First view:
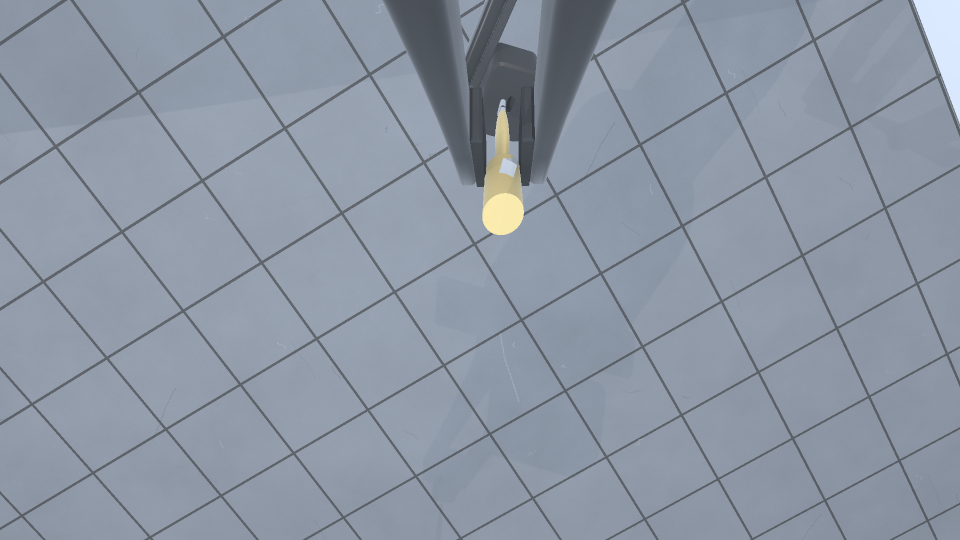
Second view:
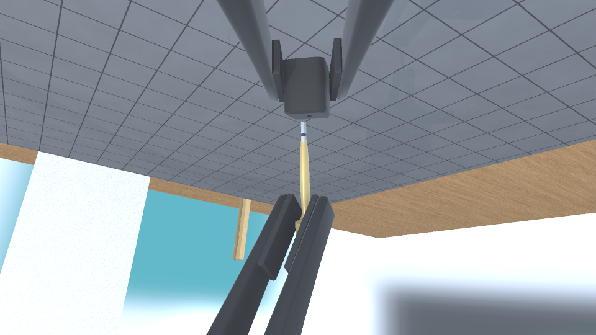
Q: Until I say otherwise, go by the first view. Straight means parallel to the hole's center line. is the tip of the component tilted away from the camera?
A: no

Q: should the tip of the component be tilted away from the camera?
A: yes

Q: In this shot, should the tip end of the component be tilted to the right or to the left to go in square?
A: It should be tilted to the left.

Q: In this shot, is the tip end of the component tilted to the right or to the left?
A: It's tilted to the right.

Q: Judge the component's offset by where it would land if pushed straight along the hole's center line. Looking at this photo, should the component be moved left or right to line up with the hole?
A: It should be moved right.

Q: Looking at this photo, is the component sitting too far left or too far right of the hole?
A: It's sitting too far left.

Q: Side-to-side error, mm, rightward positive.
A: -2.0 mm

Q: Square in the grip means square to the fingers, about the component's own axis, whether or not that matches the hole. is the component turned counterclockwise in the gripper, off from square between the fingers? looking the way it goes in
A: no
